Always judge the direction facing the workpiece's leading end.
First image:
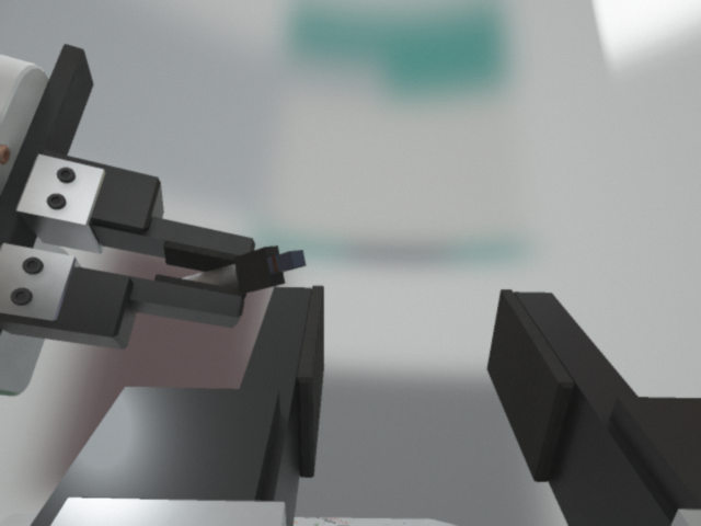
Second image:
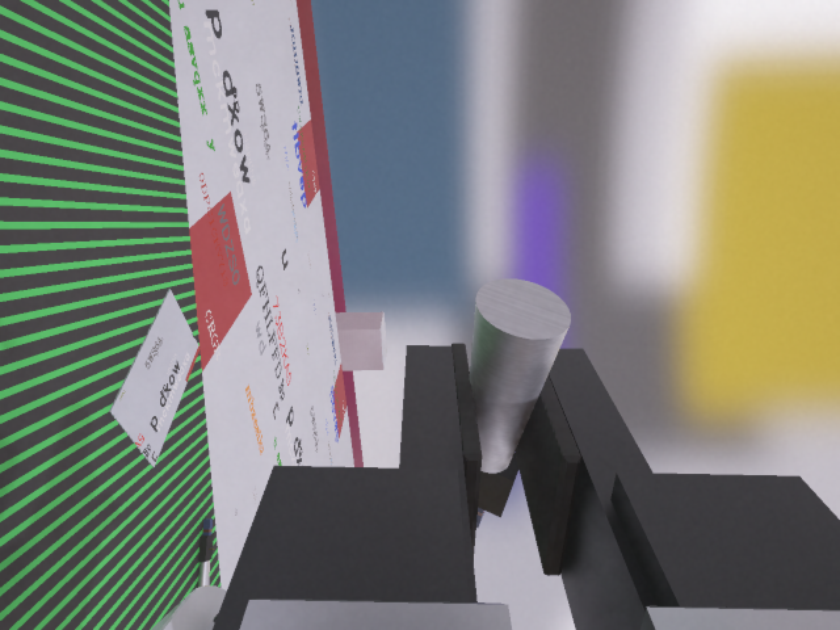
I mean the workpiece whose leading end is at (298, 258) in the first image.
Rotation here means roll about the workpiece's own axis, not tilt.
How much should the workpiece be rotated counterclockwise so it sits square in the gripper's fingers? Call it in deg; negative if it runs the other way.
-24

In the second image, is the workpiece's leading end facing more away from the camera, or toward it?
away
